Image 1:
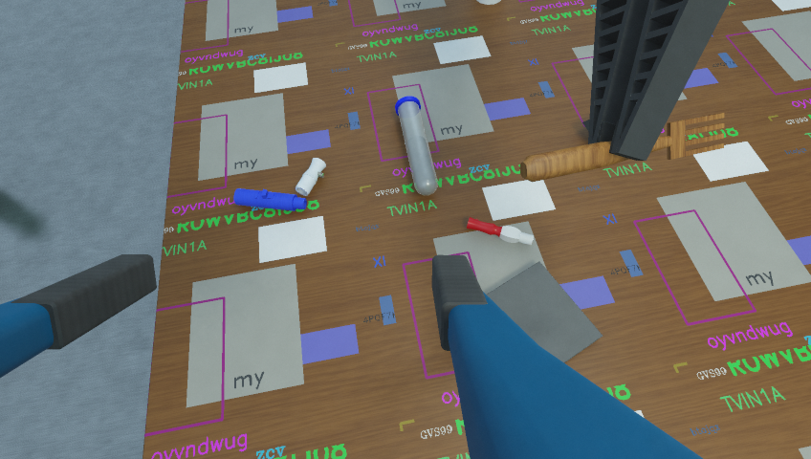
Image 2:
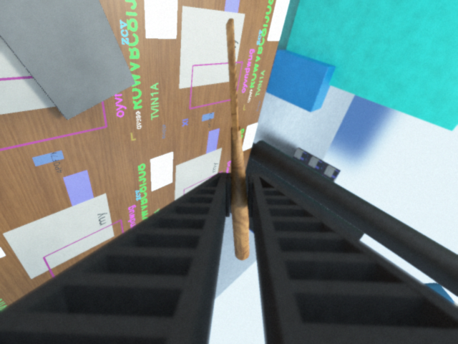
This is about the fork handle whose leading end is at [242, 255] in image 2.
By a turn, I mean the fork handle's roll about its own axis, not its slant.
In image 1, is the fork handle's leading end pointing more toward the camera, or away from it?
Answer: Toward
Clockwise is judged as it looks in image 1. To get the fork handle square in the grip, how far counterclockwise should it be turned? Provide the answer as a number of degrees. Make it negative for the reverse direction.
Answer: +0.5
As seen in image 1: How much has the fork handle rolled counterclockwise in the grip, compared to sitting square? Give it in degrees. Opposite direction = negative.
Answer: -0.5
